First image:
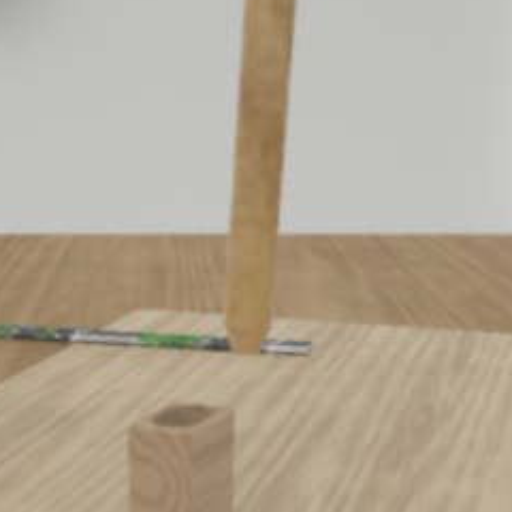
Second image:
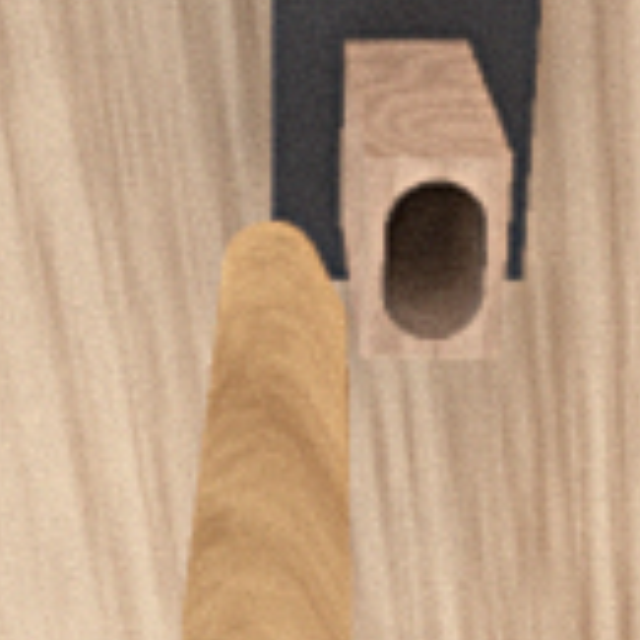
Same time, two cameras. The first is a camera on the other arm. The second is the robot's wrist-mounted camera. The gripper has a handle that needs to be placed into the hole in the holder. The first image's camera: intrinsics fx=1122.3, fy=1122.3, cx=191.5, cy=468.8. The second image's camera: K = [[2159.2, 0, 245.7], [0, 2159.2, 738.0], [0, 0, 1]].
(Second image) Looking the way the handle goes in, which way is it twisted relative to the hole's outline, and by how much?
Counterclockwise, 28°
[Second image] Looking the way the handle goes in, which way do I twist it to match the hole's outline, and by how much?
Clockwise, 28°
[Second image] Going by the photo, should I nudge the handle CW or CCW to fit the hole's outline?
Nudge it 28° CW.
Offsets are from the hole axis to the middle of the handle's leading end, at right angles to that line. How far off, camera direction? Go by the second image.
5 mm too close to the camera.
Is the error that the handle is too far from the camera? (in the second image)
No
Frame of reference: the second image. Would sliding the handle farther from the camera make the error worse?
No
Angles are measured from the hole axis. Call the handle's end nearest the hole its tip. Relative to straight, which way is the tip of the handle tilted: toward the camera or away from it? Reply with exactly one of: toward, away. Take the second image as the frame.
toward
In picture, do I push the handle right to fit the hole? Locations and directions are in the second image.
Yes
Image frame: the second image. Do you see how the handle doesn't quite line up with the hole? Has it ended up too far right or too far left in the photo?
It's ended up too far left.
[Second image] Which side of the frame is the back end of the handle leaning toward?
Left
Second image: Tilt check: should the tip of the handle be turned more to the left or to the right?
left
